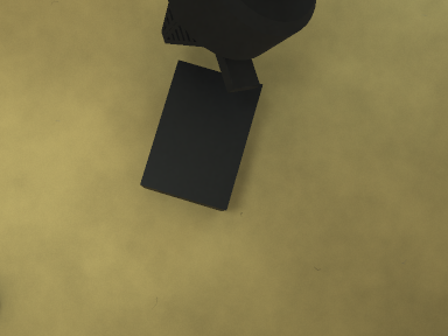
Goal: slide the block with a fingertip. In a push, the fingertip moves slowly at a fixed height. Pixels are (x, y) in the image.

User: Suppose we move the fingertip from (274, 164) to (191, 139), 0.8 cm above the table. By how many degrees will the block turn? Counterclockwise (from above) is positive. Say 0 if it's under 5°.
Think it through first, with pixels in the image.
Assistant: In the image, it goes mostly left.
The center of mass is at (200, 138).
The push's line passes through the center of mass.
Pushing left, through the center of mass, slides it with almost no turn.
Answer: 0
